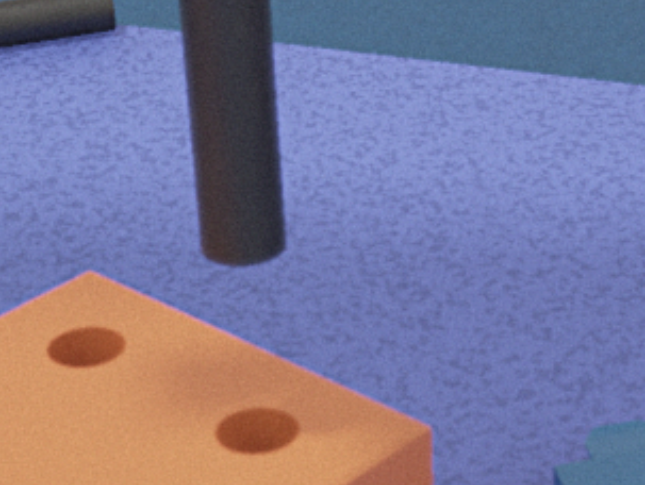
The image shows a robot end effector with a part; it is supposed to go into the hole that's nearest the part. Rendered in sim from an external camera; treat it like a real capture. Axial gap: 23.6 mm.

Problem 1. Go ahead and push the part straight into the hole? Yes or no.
Yes. It's lined up and straight, so slide it straight in.
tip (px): [243, 245]
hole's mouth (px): [257, 430]
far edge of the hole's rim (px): [255, 407]
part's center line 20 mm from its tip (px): [230, 73]
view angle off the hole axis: 57°
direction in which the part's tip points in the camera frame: [0.04, 0.87, 0.49]
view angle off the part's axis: 62°
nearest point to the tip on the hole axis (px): [243, 245]
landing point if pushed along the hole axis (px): [257, 431]
